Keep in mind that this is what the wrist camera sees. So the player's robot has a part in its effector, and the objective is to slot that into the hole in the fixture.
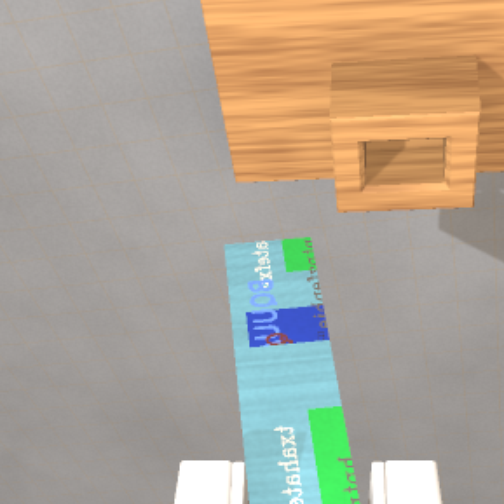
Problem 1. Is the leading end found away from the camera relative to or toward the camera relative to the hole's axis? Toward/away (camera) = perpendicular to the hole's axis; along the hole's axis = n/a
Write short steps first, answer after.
Leading end at (268, 262), hole at (405, 166)
Gap along the axis ≈ 28.4 mm
Pushed straight in, it lands at (277, 156)
Its miss has a component of 6.6 px toward the camera
Scale that way ≈ 4.21 px/mm
Offset = 6.6 / 4.21 = 1.6 mm
So: toward
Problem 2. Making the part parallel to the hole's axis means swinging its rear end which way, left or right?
left
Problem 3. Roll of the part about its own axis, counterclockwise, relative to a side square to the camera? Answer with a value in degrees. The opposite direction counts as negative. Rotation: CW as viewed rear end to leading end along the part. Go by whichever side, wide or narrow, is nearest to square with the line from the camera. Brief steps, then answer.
Across its leading end, its midline runs from (226, 266) to (311, 259)
Square to the camera, that would run from (226, 268) to (311, 257)
So it's rolled about 3° clockwise
So: -3
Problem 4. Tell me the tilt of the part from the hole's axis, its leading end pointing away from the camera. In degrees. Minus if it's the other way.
5
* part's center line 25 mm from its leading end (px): (283, 363)
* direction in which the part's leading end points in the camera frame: [-0.12, -0.80, 0.59]
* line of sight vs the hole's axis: 40 deg
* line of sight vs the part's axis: 40 deg
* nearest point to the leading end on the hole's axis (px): (407, 273)
